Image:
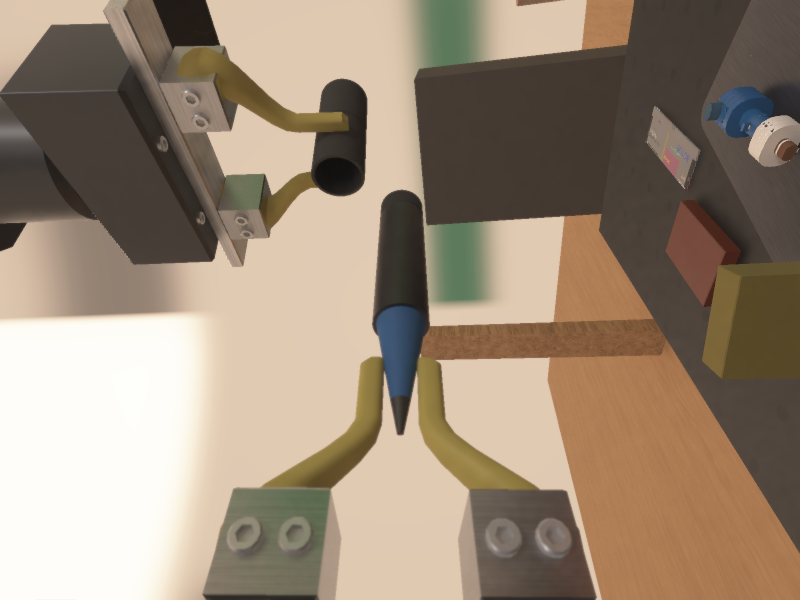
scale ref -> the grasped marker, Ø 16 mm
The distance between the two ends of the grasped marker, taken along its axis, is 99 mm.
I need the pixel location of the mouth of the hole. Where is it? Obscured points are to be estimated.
[338, 176]
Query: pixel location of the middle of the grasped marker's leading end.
[401, 207]
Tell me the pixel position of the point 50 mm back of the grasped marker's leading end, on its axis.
[401, 290]
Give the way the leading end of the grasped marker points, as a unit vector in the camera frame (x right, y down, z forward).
[0.01, -0.67, 0.74]
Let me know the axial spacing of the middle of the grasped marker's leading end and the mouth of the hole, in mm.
4 mm
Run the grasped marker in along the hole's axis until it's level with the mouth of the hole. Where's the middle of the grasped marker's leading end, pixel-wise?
[401, 200]
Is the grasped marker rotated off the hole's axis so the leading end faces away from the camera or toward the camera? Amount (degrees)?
away, 15°
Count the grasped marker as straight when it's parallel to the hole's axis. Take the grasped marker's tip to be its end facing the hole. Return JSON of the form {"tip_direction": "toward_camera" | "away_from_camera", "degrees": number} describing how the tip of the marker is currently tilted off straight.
{"tip_direction": "away_from_camera", "degrees": 15}
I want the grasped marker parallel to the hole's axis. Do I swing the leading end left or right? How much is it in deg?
left, 3°
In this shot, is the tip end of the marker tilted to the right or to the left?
It's tilted to the right.
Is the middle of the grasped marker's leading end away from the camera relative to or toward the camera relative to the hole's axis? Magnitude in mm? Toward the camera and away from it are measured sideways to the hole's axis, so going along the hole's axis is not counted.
away, 11 mm
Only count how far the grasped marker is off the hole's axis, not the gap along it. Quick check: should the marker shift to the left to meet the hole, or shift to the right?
It should shift to the left.
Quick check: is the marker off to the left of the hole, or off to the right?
It's off to the right.
